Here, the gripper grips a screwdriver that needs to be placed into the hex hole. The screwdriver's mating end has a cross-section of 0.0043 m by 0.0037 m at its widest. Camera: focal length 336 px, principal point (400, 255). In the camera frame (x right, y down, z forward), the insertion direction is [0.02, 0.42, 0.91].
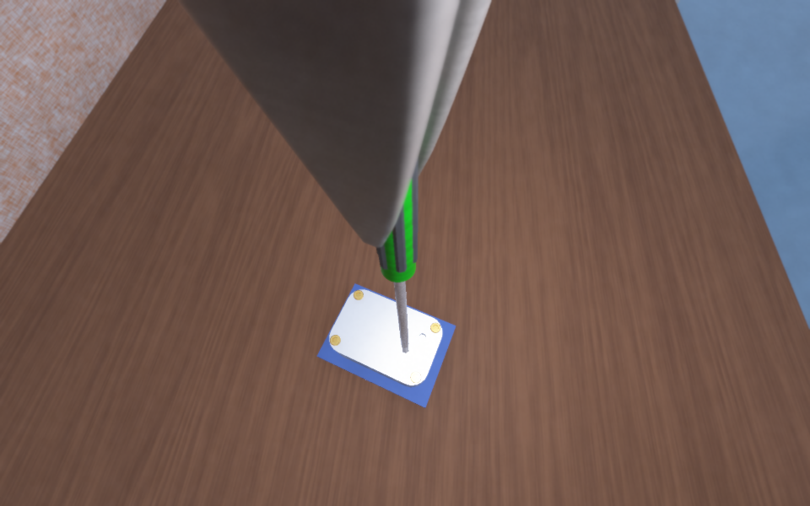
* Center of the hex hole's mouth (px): (422, 336)
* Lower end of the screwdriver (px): (405, 350)
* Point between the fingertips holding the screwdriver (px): (392, 206)
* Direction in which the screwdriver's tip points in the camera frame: [0.04, 0.56, 0.83]
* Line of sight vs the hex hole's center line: 12 degrees
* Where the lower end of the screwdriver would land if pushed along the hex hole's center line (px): (405, 355)
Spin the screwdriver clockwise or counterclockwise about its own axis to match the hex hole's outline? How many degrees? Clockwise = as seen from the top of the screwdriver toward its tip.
Unclear from this view: somewhere between 6 degrees clockwise and 27 degrees counterclockwise. A closer look or another angle would help.
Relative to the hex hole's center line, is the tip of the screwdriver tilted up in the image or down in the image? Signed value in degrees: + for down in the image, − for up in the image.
9
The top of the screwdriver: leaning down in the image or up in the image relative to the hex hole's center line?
Up
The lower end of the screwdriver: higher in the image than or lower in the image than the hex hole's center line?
Lower
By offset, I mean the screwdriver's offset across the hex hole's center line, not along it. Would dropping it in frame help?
No
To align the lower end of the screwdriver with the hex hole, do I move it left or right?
Right
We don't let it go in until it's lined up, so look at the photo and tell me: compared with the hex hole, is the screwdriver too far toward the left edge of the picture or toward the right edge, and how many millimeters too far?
Toward the left edge, 10.5 mm
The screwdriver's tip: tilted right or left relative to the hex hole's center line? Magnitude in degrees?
Right, 1 degree
